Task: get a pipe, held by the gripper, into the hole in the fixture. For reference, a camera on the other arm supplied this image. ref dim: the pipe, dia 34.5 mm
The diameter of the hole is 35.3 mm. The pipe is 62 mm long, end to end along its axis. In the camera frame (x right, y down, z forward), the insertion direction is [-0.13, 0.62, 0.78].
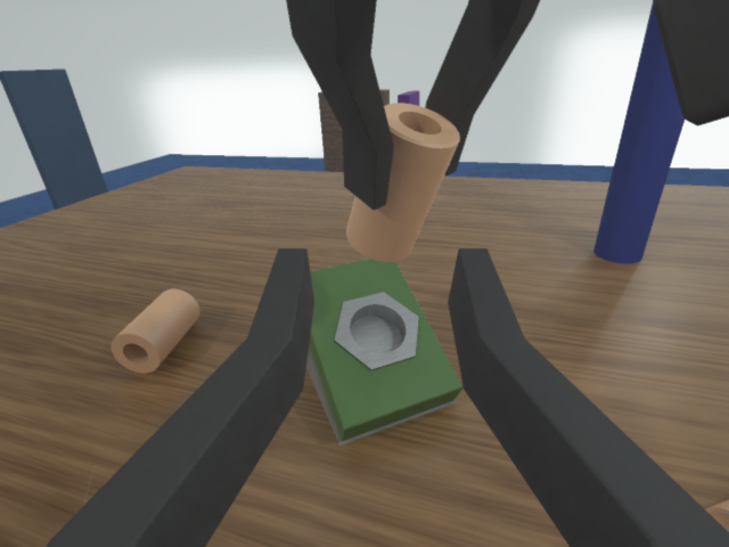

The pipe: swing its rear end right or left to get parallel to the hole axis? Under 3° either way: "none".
Left

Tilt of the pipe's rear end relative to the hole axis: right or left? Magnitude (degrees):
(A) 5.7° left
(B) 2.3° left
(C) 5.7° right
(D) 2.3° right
C

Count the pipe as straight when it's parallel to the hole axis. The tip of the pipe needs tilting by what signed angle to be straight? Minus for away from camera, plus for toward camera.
-7.1°

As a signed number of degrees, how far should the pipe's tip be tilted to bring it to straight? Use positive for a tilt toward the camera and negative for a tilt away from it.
-7.1°

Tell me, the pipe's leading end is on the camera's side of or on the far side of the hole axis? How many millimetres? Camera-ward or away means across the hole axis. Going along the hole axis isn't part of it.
9 mm to the far side

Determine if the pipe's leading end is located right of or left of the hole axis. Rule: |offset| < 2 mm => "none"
Left

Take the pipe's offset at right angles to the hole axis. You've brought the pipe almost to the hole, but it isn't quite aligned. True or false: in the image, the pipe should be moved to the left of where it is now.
False

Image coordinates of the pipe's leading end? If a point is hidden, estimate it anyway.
(379, 237)

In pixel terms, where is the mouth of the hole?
(378, 327)

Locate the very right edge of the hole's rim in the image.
(405, 334)

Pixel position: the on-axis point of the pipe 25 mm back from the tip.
(393, 197)

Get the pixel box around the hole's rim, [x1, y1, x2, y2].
[349, 304, 405, 353]

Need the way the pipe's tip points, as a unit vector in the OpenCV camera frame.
[-0.25, 0.68, 0.69]

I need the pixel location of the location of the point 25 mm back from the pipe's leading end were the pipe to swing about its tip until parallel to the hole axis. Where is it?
(387, 199)

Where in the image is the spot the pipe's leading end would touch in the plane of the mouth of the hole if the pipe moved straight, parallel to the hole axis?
(363, 312)
